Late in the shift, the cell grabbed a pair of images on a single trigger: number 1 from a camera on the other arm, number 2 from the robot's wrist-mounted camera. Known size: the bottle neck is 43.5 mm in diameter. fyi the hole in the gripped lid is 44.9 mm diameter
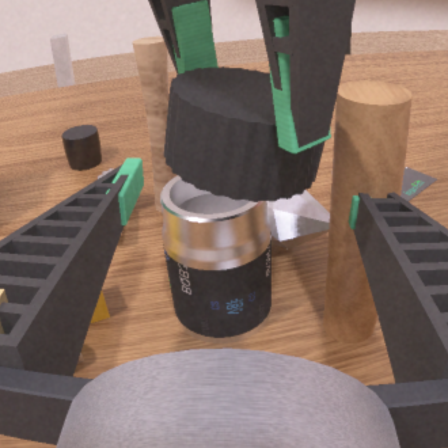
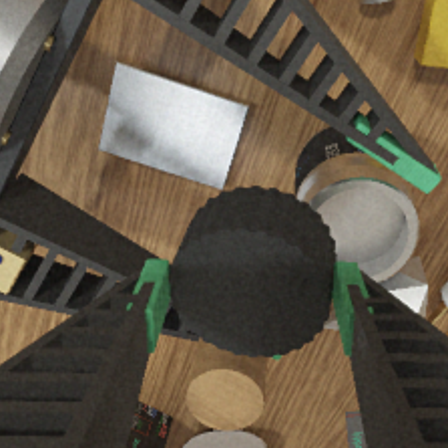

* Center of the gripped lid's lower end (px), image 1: (240, 160)
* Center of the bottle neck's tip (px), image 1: (213, 190)
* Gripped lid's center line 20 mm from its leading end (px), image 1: (250, 100)
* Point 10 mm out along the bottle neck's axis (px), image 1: (211, 168)
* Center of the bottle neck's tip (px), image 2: (358, 235)
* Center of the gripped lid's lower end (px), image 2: (260, 252)
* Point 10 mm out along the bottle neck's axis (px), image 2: (360, 247)
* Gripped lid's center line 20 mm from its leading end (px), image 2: (249, 291)
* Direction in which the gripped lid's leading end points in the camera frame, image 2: [0.17, -0.61, 0.77]
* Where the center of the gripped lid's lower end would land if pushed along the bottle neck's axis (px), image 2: (265, 215)
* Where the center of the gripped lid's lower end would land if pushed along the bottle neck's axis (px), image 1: (244, 235)

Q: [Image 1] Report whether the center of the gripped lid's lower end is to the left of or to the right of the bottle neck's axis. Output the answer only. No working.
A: Right

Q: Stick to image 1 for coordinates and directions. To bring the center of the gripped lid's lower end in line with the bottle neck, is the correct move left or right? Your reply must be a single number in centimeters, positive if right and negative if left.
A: -1.04

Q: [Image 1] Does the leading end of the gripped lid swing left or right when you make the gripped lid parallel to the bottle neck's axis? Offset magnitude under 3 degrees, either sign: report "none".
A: Right

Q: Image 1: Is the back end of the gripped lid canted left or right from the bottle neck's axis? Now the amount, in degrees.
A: Right, 11 degrees

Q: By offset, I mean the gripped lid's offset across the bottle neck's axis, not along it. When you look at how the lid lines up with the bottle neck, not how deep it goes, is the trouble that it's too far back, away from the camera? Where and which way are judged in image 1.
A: No

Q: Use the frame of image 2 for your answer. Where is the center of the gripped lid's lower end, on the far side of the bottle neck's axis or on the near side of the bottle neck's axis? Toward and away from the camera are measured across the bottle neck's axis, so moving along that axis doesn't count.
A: Near side

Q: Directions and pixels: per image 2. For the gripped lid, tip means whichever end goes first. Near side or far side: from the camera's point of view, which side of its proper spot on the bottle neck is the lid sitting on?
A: Near side
